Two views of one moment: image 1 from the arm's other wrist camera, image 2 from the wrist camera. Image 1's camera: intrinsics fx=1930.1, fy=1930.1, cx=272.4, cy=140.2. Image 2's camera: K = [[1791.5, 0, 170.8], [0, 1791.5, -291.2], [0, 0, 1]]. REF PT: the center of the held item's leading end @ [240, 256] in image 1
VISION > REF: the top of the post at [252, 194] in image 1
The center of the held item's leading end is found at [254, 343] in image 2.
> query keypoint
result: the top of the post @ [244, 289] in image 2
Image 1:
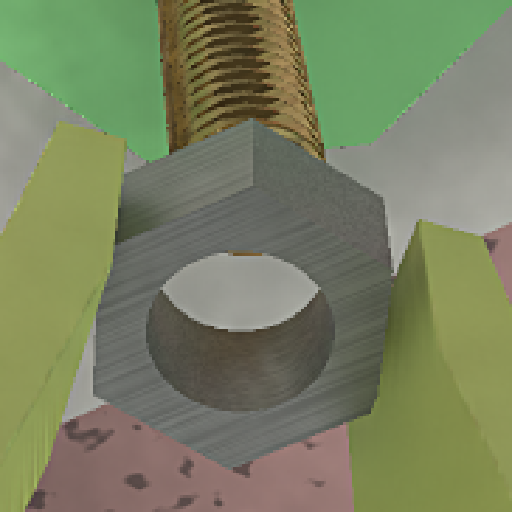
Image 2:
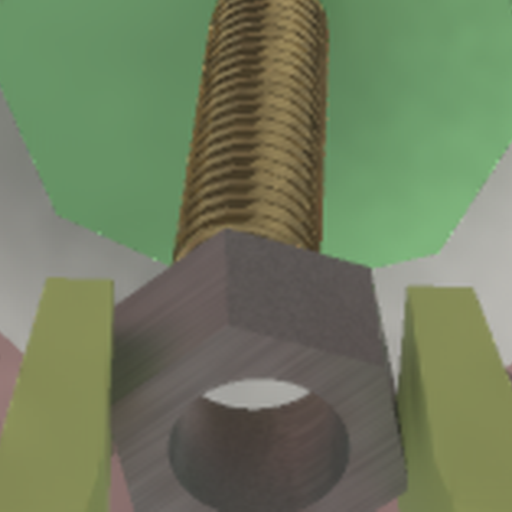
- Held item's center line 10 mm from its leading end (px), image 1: [240, 331]
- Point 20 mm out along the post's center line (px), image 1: [276, 358]
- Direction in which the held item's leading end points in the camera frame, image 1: [-0.01, -0.45, 0.89]
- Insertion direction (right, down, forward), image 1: [-0.09, -0.51, 0.86]
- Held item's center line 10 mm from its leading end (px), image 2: [258, 447]
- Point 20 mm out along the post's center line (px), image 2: [225, 481]
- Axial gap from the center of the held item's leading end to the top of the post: 7 mm
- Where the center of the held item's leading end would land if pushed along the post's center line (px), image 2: [259, 280]
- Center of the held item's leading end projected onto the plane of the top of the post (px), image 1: [233, 201]
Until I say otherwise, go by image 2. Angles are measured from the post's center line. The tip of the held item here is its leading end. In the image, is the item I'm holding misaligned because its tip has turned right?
No
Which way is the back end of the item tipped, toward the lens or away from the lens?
Away from the lens
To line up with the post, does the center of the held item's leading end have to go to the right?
No
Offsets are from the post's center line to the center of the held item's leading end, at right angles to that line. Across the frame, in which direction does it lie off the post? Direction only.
right
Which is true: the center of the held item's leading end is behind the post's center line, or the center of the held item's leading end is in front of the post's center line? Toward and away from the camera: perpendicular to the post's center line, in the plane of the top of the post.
In front
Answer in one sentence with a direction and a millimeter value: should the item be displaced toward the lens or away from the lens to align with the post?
It should be displaced 1 mm away from the lens.
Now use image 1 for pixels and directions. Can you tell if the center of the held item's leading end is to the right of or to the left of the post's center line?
Left
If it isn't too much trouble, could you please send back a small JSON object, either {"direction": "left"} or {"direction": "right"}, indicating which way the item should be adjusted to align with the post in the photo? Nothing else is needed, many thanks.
{"direction": "right"}
